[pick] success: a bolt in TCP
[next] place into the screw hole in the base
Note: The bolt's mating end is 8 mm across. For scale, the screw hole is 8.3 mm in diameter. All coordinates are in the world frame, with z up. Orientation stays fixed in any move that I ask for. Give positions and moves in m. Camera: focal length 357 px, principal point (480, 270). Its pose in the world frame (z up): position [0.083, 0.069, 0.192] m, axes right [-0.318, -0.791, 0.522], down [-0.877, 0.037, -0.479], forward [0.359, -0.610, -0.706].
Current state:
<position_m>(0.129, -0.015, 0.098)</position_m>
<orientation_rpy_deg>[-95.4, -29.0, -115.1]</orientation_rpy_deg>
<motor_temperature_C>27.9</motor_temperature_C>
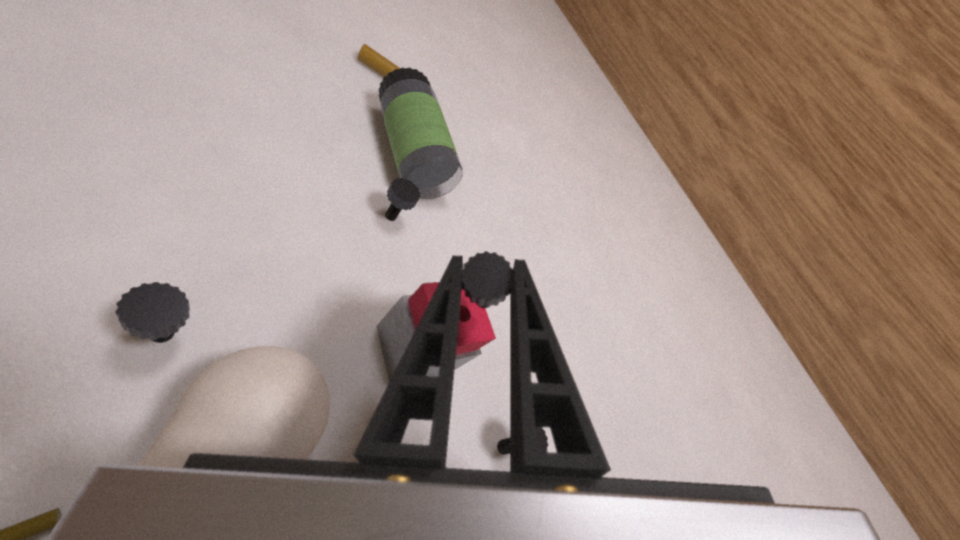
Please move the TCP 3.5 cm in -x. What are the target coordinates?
(0.094, -0.015, 0.098)
